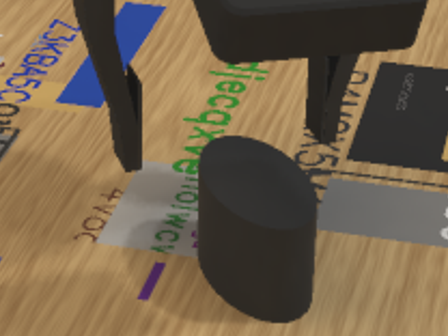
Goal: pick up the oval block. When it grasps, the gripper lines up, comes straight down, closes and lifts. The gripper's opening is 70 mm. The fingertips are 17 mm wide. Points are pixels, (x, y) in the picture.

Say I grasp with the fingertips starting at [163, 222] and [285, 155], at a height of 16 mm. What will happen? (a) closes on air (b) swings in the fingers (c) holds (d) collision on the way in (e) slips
e
